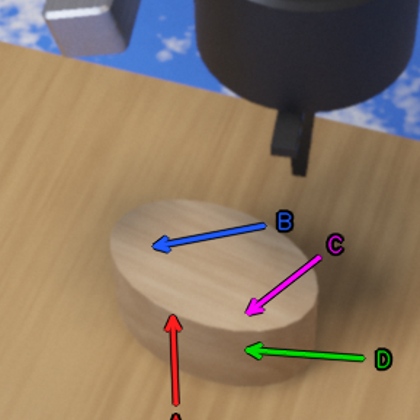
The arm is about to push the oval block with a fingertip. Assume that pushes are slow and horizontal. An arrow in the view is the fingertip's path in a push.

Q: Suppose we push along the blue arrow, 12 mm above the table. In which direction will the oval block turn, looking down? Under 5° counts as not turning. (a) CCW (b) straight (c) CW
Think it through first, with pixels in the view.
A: The push goes from (263, 225) to (155, 246).
In the view, it goes mostly left.
The center of mass is at (213, 292). Projected to the push's height, it's at (214, 305).
The push's line passes above the center of mass.
Pushing left, above the center of mass, turns it counterclockwise.
Answer: a
